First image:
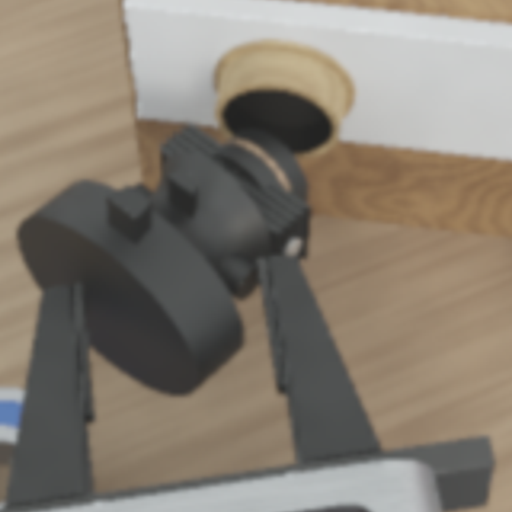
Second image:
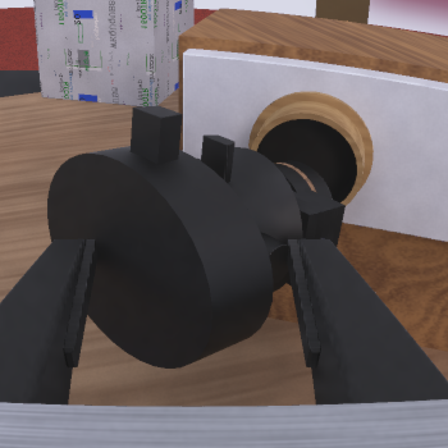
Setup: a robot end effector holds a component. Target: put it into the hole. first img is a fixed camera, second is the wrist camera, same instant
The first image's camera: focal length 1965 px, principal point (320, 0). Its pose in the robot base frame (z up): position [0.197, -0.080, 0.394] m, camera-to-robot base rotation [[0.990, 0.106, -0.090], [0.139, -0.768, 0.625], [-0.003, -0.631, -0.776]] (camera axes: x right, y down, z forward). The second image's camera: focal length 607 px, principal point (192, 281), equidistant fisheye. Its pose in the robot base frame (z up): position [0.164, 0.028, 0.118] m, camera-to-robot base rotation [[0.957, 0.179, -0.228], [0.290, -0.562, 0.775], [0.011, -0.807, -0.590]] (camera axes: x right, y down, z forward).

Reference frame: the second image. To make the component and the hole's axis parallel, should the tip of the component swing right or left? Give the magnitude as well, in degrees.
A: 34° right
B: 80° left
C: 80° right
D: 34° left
D
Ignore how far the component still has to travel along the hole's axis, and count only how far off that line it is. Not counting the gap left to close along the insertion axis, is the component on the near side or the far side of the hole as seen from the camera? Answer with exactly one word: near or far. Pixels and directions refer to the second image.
far
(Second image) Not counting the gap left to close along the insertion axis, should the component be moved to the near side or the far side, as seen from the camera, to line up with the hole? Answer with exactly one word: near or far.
near
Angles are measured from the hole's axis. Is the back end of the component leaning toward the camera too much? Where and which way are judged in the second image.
Yes
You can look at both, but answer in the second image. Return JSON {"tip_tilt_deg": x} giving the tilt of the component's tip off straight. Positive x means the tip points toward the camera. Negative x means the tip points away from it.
{"tip_tilt_deg": -3}
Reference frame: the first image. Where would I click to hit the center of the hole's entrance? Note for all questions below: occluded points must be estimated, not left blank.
(277, 122)
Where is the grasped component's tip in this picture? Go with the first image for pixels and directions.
(272, 170)
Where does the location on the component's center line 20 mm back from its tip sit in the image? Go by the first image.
(206, 223)
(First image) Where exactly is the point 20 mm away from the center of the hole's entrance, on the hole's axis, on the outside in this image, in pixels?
(262, 202)
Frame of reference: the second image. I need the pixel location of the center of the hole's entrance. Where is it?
(305, 167)
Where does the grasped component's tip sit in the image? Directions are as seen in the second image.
(298, 207)
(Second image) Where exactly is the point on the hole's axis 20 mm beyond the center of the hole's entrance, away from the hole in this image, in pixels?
(292, 207)
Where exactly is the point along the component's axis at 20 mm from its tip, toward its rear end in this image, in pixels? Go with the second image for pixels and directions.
(234, 224)
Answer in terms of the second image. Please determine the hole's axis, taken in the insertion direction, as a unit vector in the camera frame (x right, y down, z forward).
[0.29, -0.56, 0.77]
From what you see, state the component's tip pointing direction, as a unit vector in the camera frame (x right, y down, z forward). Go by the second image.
[0.76, -0.26, 0.60]
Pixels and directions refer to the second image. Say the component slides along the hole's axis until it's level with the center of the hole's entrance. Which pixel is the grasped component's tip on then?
(302, 192)
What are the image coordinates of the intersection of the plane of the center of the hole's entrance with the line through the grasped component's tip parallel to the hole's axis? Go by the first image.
(278, 140)
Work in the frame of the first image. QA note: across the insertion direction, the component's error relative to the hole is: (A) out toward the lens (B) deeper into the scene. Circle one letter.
B
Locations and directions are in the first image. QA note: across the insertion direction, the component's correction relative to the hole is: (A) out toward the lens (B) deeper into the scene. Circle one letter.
A
